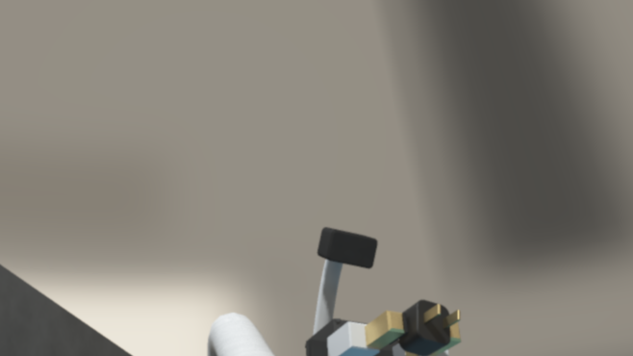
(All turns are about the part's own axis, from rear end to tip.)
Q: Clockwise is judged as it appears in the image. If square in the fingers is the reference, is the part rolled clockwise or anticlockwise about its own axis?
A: Clockwise
